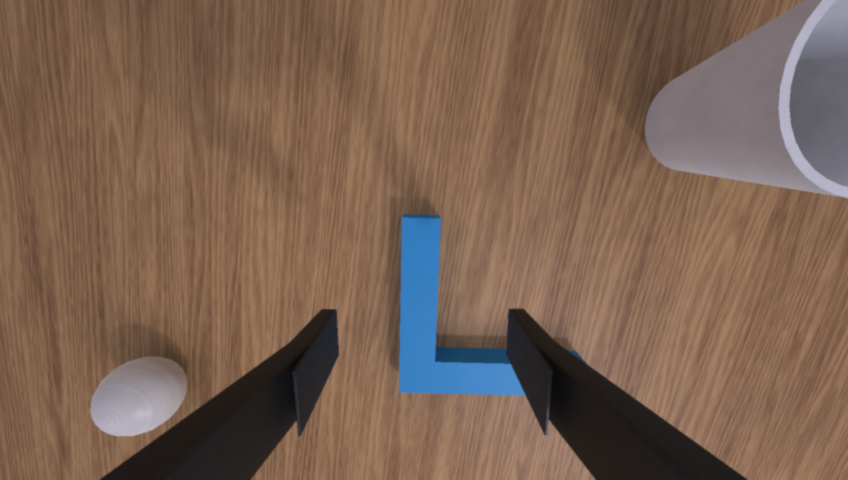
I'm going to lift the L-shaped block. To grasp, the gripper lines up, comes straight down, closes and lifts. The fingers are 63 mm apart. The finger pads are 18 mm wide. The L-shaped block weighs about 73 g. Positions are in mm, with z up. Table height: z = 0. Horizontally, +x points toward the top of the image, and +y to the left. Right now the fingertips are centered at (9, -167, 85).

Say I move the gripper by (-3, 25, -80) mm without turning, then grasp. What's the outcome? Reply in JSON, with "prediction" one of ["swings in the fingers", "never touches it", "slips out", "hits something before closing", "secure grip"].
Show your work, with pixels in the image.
Open fingertips: (332, 273) and (433, 273)
Their height above the table: 5 mm
Way in: a finger hits the L-shaped block at (434, 265).
Answer: {"prediction": "hits something before closing"}

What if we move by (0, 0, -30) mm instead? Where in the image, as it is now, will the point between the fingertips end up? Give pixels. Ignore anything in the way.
(422, 300)

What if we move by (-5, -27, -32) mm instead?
(480, 309)

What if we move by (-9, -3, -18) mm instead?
(430, 331)

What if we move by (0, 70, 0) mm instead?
(234, 332)
